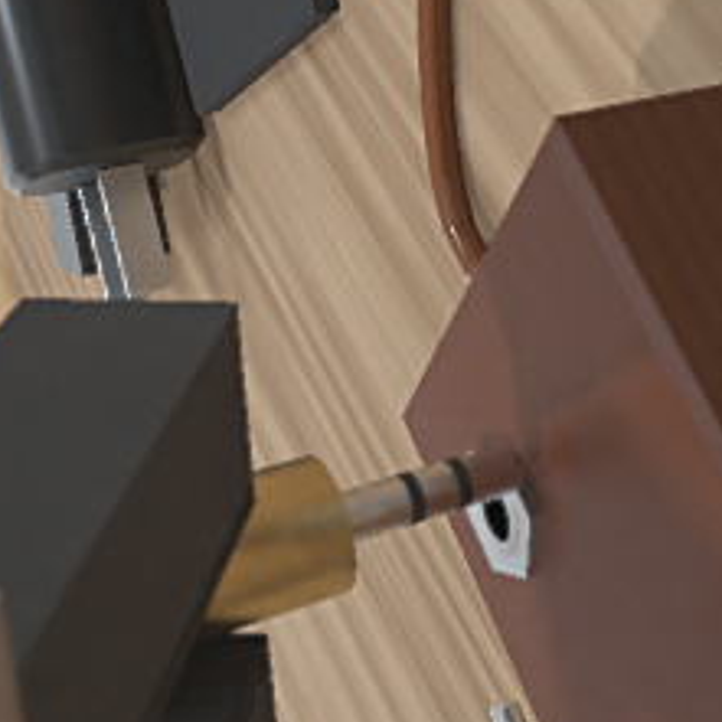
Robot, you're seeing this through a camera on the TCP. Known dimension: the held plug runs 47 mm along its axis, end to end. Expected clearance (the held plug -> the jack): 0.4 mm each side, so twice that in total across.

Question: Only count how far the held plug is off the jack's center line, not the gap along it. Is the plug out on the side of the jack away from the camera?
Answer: No
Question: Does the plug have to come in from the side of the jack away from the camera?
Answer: No
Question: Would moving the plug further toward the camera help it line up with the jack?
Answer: No
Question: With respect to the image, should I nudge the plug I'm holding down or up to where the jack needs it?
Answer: down
